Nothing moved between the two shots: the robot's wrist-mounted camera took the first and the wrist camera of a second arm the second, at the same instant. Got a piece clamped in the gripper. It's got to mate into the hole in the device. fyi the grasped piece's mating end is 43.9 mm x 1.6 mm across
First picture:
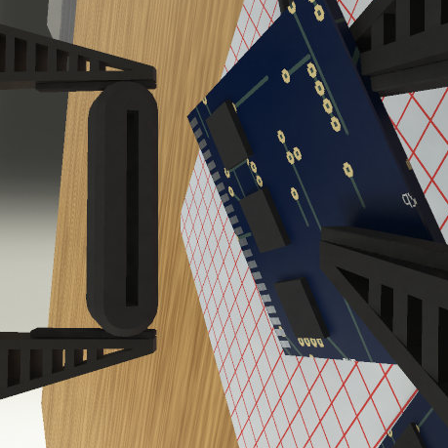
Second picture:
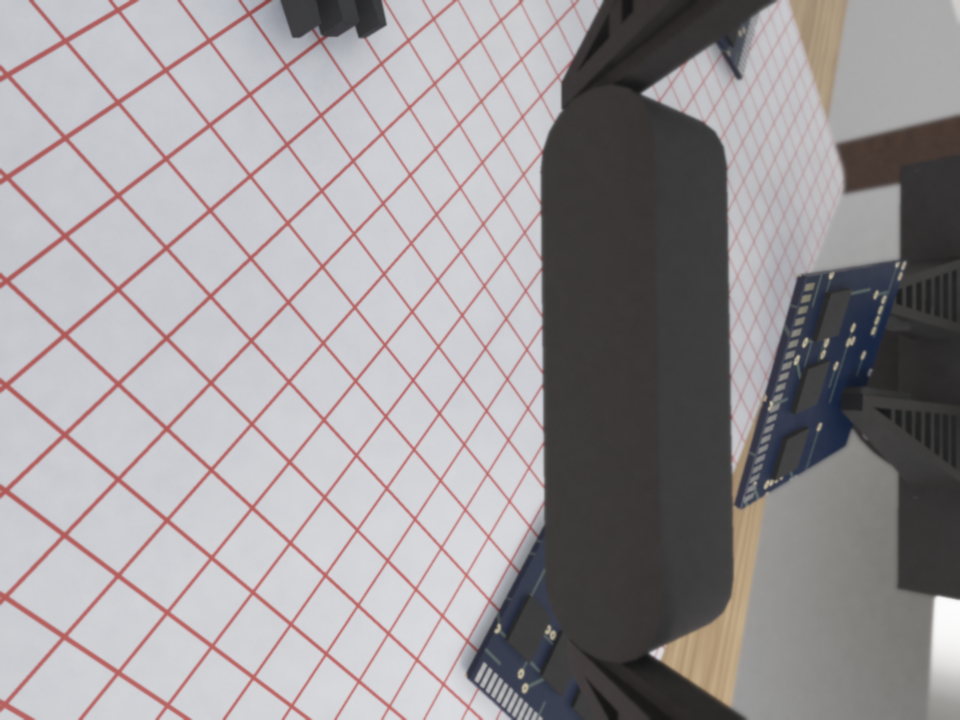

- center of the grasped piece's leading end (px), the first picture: (238, 231)
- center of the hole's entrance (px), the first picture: (132, 206)
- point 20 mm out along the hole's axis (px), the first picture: (150, 205)
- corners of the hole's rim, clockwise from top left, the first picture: (126, 109), (138, 110), (138, 305), (126, 306)
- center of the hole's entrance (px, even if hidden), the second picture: (672, 371)
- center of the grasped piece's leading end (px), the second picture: (767, 398)
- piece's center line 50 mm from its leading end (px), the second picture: (869, 357)
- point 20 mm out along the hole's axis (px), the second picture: (752, 370)
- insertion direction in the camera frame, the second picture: [-0.74, -0.01, -0.68]
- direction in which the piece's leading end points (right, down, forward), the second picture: [-0.72, 0.14, -0.68]
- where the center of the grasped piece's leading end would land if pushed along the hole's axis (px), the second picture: (606, 409)
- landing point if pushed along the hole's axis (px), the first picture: (174, 227)
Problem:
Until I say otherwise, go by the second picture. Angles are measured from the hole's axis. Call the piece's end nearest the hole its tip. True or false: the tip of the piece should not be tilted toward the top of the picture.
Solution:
False
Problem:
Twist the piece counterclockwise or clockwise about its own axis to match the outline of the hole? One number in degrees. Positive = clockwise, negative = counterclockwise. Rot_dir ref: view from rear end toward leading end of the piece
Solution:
20
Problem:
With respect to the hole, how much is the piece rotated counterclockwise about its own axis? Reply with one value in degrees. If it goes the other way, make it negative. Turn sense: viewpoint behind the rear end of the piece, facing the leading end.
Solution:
20
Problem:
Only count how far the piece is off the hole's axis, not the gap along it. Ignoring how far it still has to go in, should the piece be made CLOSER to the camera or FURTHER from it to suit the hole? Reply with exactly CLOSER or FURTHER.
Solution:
CLOSER
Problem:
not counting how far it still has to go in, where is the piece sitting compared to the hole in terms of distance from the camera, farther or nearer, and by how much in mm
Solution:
farther, 10.1 mm
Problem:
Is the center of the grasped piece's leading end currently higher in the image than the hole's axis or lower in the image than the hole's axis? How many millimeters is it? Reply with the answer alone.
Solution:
lower, 4.4 mm
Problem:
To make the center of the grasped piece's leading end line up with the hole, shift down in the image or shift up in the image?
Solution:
up
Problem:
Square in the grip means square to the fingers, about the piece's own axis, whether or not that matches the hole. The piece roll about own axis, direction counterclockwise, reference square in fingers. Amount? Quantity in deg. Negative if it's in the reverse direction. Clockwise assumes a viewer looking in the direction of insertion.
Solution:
20
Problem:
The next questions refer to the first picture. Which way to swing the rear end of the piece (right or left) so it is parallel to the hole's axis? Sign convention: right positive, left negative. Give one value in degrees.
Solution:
0
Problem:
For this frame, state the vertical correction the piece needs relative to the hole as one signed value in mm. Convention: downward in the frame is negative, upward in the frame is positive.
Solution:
+4.8 mm
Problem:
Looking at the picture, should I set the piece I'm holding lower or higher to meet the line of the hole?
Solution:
higher
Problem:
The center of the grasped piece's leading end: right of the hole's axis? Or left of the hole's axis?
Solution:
right
